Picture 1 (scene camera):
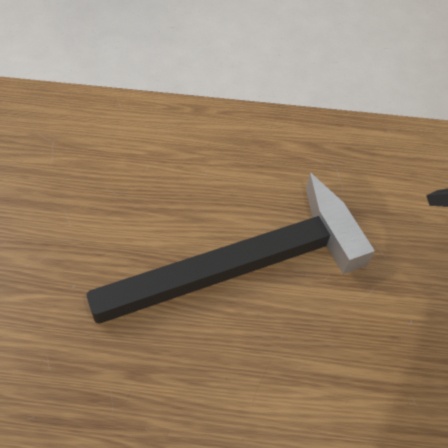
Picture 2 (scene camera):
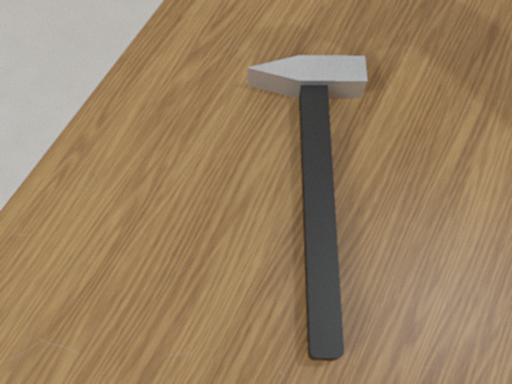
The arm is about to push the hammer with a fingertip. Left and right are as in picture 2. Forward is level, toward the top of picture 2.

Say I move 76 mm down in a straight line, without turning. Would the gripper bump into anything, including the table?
Yes
